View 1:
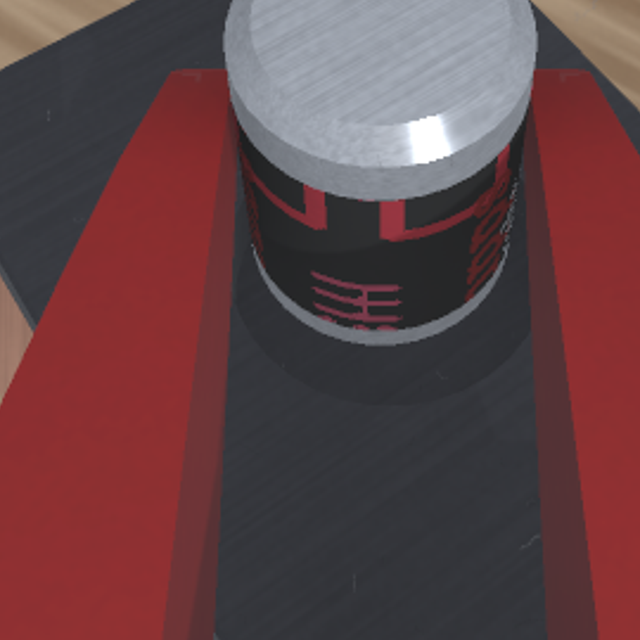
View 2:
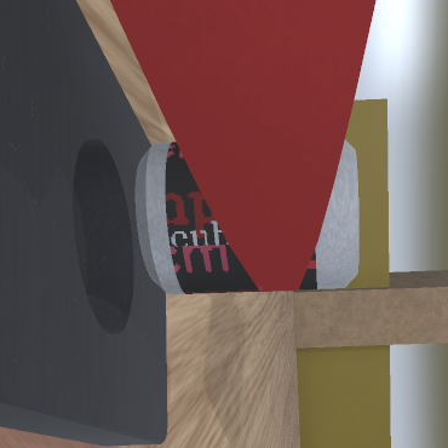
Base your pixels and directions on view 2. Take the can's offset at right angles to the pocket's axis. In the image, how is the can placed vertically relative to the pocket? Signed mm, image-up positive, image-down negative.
+2 mm
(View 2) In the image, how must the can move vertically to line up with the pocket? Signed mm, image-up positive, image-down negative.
-2 mm
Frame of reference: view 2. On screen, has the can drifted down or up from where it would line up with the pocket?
Up
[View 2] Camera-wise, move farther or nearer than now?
Farther
